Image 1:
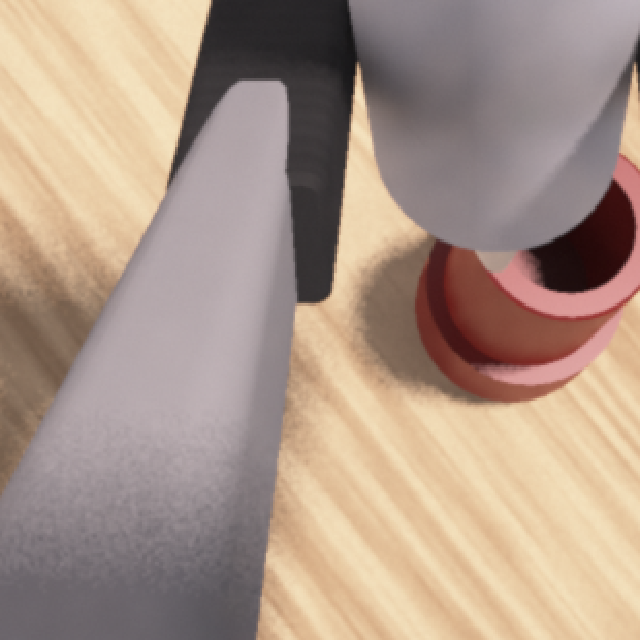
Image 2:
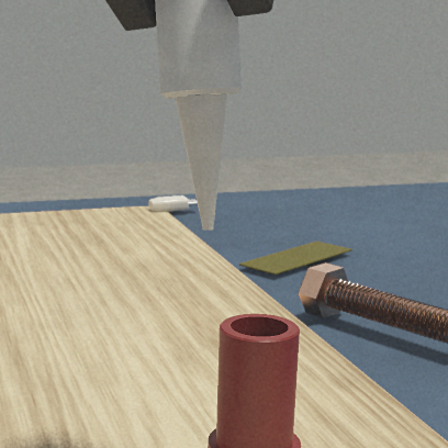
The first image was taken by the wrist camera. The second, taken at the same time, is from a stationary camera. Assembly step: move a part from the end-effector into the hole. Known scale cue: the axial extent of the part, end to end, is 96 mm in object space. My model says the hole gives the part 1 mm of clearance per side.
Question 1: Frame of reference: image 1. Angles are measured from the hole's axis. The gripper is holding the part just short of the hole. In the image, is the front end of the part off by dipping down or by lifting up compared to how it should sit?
down

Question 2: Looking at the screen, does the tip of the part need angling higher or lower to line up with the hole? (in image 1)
Higher

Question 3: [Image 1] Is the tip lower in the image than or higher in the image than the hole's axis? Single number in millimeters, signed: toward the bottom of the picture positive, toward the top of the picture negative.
9

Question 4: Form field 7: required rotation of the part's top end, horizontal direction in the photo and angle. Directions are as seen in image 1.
Right, 7°

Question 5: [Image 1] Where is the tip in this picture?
(496, 259)

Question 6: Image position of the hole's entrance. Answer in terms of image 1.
(568, 225)

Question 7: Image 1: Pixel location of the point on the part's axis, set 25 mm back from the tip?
(496, 158)

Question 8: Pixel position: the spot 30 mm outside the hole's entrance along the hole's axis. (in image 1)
(624, 148)

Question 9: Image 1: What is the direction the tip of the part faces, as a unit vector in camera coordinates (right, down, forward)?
[0.02, 0.39, 0.92]

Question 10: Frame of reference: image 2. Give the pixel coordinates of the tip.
(208, 229)

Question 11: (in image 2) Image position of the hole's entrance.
(259, 326)

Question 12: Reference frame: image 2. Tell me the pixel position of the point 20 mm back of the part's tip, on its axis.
(203, 138)

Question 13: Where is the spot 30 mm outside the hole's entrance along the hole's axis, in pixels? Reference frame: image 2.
(264, 200)

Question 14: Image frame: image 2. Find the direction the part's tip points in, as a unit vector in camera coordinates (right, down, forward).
[0.07, 0.98, 0.18]

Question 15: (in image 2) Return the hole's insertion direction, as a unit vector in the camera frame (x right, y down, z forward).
[0.00, 0.95, 0.32]

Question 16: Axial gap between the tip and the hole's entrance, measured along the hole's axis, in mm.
24 mm

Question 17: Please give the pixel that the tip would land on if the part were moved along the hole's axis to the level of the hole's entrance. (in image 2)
(205, 331)

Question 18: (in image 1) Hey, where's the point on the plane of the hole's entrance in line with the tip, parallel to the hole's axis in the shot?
(465, 309)

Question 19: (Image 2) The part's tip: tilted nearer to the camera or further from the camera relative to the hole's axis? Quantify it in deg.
8 deg nearer

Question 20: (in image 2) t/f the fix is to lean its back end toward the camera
true
